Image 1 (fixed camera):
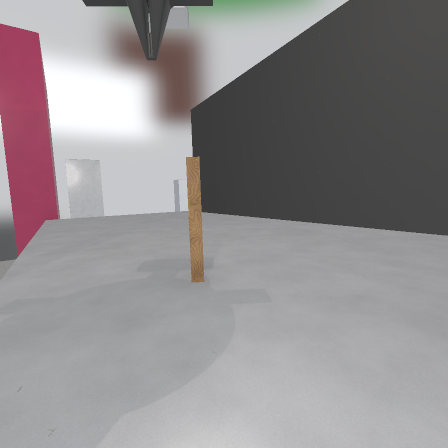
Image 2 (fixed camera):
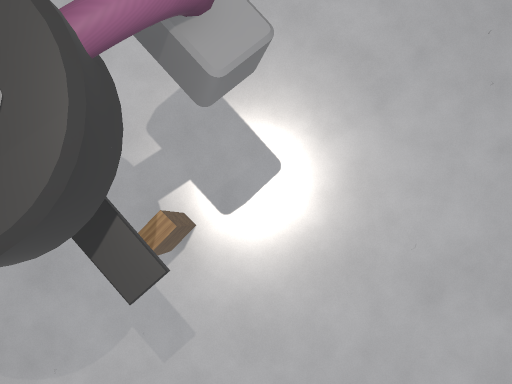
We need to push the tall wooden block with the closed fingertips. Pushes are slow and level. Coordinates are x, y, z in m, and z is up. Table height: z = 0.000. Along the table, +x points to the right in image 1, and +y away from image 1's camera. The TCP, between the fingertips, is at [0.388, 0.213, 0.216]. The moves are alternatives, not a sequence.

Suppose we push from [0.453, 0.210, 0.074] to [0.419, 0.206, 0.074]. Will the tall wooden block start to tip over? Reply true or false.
true

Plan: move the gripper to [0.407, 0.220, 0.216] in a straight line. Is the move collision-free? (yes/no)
yes
